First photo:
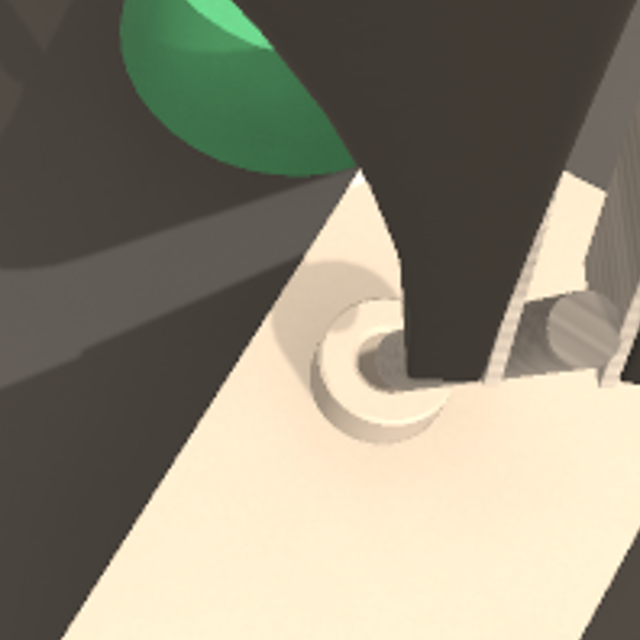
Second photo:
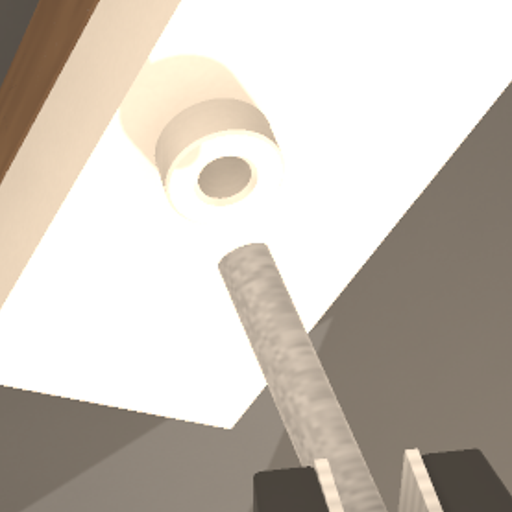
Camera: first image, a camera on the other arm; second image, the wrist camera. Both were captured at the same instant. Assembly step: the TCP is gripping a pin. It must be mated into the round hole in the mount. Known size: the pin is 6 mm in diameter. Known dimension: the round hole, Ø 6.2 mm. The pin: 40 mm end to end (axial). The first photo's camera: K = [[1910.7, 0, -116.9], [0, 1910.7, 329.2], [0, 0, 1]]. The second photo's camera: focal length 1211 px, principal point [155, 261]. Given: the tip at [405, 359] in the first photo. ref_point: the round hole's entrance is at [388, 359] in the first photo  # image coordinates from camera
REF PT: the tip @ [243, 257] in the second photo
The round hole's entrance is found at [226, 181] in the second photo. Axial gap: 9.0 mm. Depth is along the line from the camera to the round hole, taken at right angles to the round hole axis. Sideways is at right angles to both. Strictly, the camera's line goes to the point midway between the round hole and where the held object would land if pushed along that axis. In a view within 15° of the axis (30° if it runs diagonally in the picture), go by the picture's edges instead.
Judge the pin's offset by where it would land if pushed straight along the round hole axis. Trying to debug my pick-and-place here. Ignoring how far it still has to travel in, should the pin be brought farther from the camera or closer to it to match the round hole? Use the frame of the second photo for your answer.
Closer
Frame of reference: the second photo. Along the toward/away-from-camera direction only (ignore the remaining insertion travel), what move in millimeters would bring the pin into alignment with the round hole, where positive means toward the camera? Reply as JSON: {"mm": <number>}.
{"mm": 3}
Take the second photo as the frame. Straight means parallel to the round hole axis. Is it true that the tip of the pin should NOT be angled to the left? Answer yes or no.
yes
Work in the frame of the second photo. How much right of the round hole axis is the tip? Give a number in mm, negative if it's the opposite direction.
-1
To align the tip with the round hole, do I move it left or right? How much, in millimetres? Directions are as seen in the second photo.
right, 1 mm
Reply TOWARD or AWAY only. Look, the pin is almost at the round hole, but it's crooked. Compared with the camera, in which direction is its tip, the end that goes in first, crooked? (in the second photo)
TOWARD
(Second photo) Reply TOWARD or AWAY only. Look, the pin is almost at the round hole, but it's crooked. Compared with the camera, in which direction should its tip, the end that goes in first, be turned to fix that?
AWAY
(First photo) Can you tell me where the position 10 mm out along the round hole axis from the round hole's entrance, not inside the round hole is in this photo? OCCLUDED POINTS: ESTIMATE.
[407, 321]
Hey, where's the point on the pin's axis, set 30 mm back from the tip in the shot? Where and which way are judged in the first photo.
[533, 338]
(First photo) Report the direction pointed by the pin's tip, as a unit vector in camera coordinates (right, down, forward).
[-0.07, 0.07, 0.99]
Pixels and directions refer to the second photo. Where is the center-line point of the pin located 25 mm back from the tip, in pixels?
[333, 464]
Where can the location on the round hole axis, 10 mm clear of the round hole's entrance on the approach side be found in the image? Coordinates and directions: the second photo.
[247, 240]
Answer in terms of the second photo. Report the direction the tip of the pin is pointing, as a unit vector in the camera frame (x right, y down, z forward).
[-0.33, -0.83, 0.44]
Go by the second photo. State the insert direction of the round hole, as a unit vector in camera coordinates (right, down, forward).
[-0.19, -0.68, 0.71]
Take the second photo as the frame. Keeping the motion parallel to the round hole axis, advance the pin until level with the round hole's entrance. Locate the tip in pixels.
[224, 205]
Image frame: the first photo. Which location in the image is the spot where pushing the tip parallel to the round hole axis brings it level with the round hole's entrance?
[388, 392]
